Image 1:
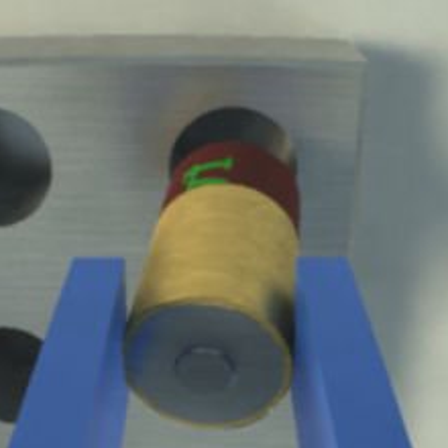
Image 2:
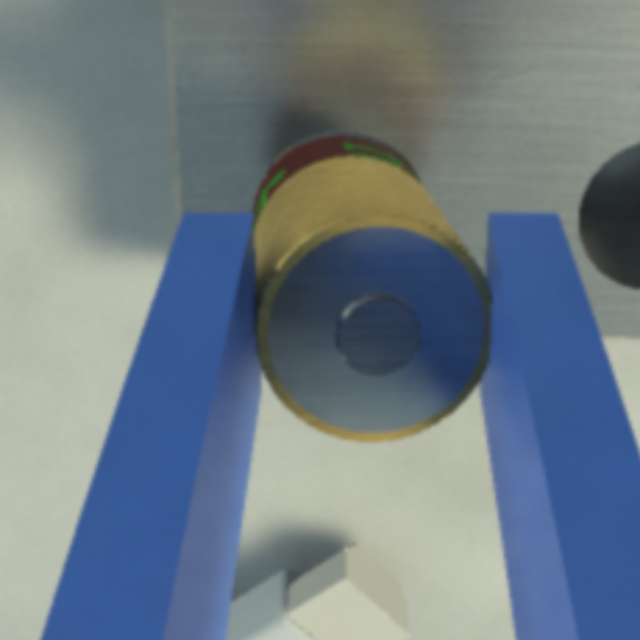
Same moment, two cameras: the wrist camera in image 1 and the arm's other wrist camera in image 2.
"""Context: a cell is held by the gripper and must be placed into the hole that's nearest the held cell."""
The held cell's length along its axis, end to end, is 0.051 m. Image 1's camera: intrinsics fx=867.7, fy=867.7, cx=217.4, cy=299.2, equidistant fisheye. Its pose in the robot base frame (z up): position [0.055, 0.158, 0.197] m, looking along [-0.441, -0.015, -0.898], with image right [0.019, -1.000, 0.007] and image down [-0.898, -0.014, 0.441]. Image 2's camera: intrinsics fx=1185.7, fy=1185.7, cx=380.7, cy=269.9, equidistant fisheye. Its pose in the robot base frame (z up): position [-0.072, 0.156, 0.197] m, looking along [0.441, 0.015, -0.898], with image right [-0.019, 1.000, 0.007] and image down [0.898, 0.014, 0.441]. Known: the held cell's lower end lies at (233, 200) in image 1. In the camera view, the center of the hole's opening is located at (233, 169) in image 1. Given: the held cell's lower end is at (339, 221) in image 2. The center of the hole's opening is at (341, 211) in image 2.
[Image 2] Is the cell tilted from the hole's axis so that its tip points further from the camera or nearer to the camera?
further
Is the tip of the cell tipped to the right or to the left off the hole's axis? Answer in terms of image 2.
left
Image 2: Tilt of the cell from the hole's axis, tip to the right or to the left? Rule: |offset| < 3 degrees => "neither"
left
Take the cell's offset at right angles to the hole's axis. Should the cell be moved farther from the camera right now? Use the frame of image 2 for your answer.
Yes
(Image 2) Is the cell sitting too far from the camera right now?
No
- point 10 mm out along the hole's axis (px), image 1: (234, 184)
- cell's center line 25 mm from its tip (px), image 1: (221, 272)
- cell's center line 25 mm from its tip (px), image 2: (355, 268)
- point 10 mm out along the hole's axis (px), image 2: (339, 237)
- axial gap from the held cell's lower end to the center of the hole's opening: 10.8 mm
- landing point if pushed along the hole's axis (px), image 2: (341, 193)
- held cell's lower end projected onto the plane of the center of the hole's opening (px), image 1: (232, 183)
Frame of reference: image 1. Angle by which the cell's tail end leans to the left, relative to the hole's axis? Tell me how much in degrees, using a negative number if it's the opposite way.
7
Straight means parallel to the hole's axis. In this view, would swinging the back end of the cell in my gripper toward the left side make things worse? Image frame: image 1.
Yes
